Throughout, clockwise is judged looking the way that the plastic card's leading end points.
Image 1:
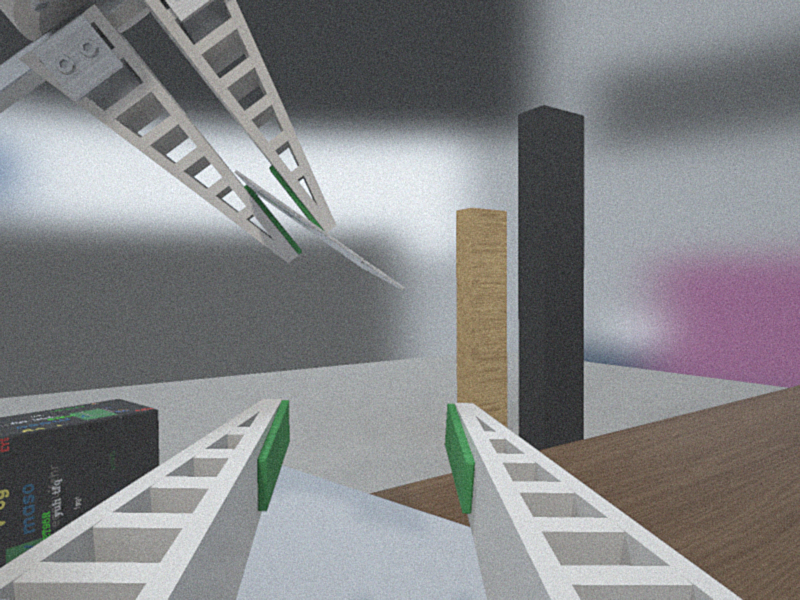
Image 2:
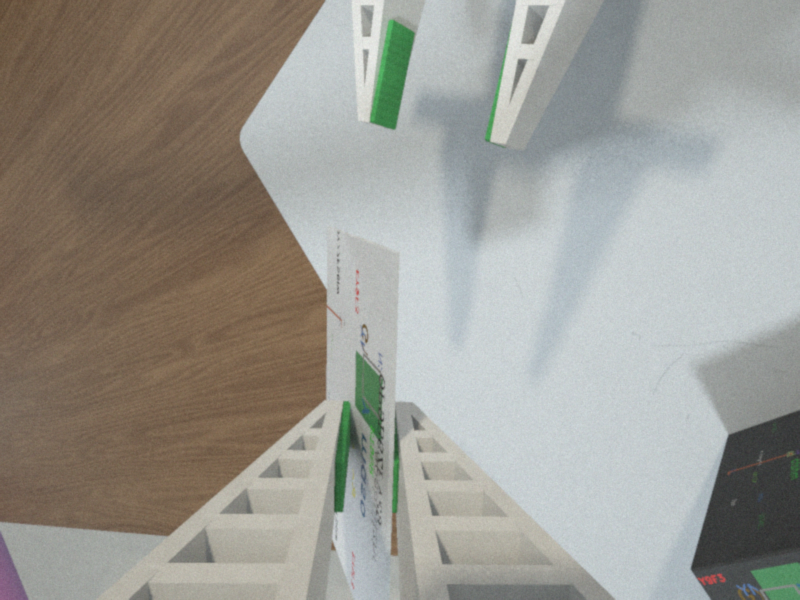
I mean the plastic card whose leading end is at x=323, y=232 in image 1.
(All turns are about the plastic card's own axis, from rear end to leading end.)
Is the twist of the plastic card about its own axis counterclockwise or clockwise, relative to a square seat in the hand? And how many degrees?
clockwise, 17°
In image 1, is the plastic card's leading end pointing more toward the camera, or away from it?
toward
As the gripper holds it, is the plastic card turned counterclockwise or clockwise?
clockwise
